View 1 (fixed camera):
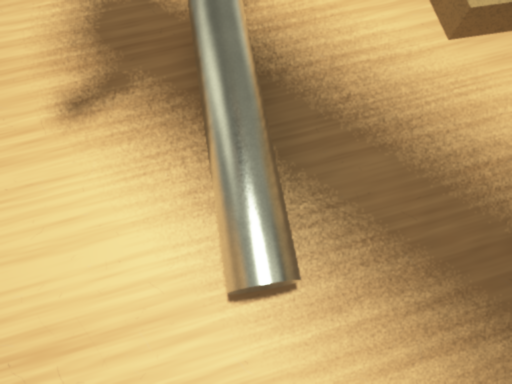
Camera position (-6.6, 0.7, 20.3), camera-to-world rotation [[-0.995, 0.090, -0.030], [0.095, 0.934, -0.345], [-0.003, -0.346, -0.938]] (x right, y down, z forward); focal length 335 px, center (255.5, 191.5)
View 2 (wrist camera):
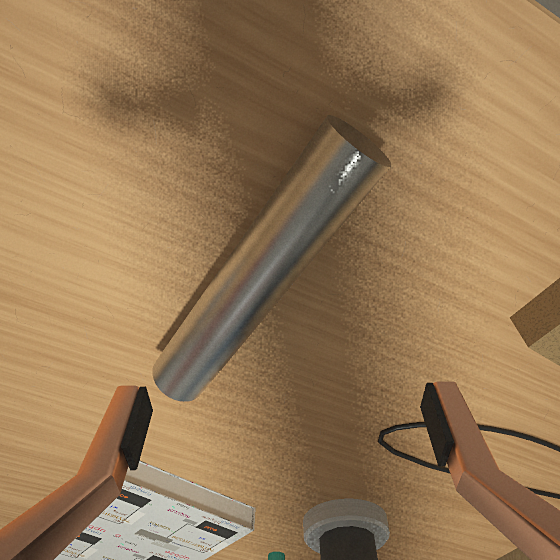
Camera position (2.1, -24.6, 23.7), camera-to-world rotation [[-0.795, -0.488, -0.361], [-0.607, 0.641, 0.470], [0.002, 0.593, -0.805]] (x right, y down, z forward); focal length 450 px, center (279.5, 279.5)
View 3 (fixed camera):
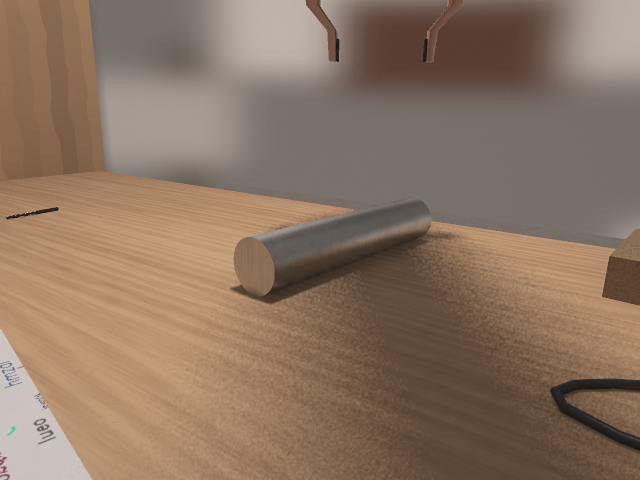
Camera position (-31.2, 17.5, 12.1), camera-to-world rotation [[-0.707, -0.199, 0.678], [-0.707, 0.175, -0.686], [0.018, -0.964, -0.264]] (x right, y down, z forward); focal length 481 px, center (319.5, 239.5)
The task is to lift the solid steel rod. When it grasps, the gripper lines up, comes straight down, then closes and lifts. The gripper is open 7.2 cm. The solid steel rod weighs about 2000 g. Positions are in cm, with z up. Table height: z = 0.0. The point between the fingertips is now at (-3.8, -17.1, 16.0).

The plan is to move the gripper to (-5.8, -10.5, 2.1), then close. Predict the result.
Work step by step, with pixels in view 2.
Open fingertips: (181, 282) and (301, 280)
Their height above the table: 2.1 cm
Way in: clear.
The fingers overlap it by 1.9 cm from their tips.
They meet a corner or a slope.
That's too steep for friction to hold.
Answer: It slips out of the fingers as they lift.
